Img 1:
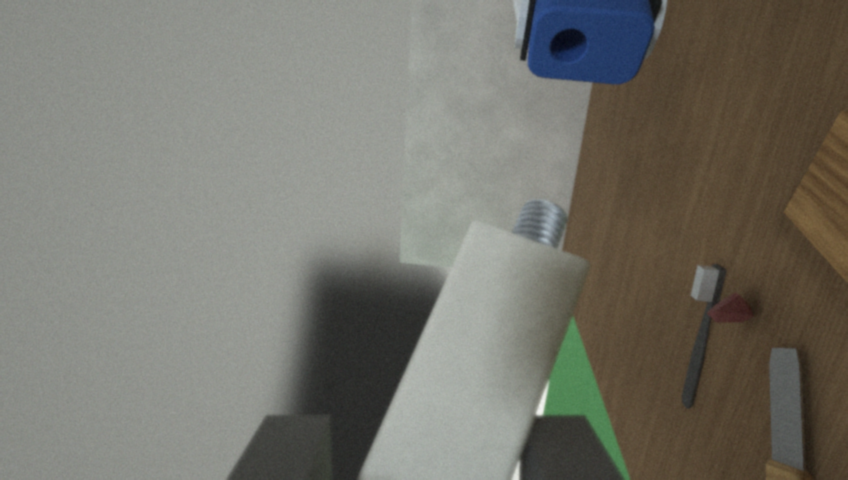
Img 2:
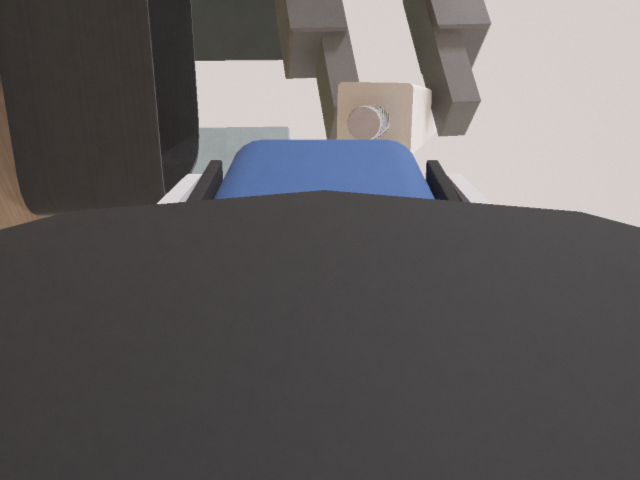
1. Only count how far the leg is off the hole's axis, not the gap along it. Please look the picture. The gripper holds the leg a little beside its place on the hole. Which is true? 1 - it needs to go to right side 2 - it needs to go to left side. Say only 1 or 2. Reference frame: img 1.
1
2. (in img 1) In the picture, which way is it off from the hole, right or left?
left
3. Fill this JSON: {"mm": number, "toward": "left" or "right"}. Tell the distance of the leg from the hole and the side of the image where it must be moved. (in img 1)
{"mm": 5, "toward": "right"}
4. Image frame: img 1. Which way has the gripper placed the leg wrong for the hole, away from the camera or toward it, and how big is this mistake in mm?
Toward the camera, 1 mm.
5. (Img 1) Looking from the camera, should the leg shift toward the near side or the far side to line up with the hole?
Far side
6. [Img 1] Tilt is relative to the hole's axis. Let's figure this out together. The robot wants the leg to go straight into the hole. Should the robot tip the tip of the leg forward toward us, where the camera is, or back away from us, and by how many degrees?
Back away from us, 5.4 degrees.
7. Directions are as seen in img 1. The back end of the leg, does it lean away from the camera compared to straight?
Yes
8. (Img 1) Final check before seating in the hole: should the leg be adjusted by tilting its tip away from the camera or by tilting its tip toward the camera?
It should be adjusted by tilting its tip 5.4° away from the camera.
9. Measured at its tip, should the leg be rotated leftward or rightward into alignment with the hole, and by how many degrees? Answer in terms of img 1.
Leftward, 16.3°
